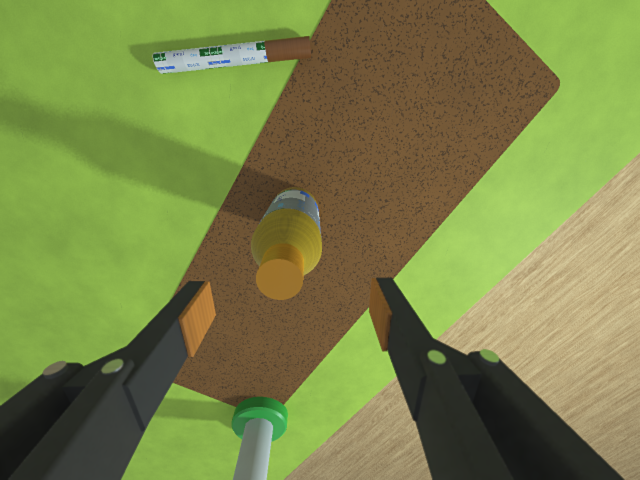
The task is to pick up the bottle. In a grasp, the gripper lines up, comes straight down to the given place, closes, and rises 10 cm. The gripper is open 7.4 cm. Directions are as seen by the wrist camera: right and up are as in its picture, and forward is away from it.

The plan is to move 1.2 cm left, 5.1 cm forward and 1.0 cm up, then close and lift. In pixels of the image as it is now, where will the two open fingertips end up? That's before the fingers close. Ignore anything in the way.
(227, 266) and (337, 264)

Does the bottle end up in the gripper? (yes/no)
yes
